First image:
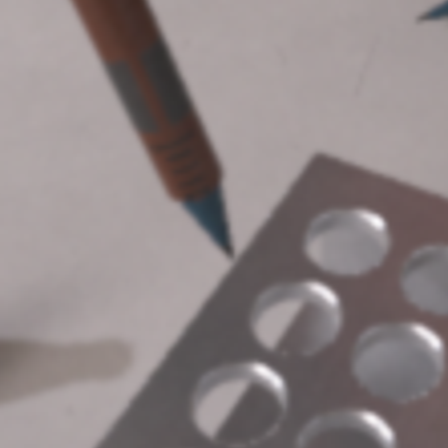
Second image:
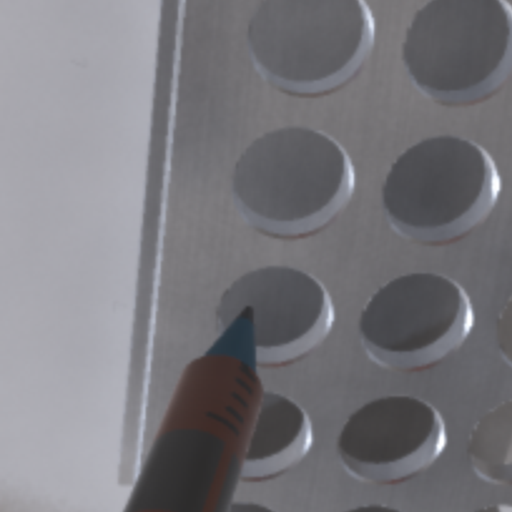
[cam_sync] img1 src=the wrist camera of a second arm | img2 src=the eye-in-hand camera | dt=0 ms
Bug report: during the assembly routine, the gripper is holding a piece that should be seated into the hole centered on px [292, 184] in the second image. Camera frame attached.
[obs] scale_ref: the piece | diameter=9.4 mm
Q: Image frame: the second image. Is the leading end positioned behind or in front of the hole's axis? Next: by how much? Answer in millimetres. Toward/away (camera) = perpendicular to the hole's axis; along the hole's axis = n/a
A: 4.7 mm behind
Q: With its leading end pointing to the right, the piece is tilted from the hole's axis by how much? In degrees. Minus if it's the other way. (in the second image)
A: 15
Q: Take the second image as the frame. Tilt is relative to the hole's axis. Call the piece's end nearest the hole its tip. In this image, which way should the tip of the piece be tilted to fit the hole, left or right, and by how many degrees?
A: Left, 15 degrees
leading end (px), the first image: [232, 258]
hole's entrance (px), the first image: [295, 317]
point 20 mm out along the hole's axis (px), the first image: [292, 247]
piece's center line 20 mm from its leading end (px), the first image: [189, 169]
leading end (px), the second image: [249, 309]
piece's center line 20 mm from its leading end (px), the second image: [216, 403]
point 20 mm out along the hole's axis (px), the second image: [314, 251]
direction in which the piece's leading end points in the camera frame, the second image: [0.30, -0.32, 0.90]
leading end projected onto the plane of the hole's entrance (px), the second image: [234, 232]
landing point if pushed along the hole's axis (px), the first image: [241, 333]
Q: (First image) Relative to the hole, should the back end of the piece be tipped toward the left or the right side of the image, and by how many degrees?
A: Toward the right side, 14 degrees
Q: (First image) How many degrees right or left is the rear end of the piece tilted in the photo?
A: 14° left.
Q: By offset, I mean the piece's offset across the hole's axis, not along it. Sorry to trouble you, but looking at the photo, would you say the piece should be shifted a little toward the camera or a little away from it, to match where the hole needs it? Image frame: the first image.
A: away
